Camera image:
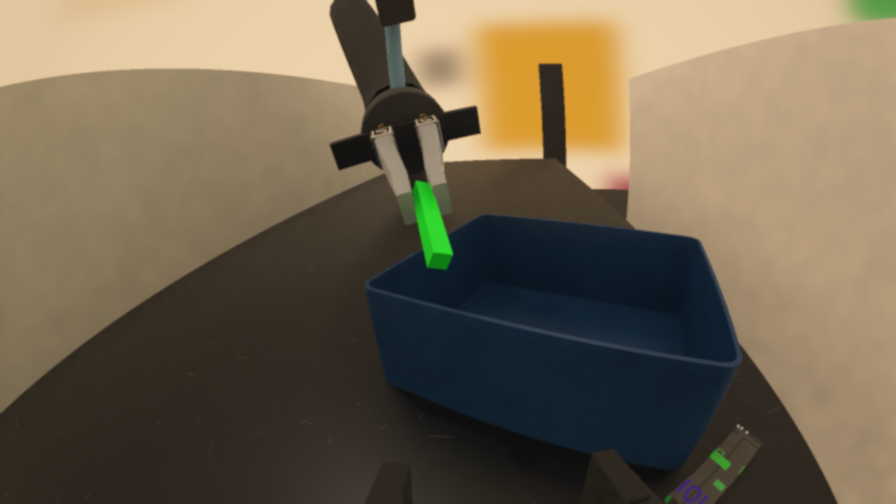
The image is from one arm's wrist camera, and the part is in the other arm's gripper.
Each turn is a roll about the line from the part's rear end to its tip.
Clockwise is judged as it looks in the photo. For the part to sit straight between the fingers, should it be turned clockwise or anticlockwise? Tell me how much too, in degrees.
29° anticlockwise
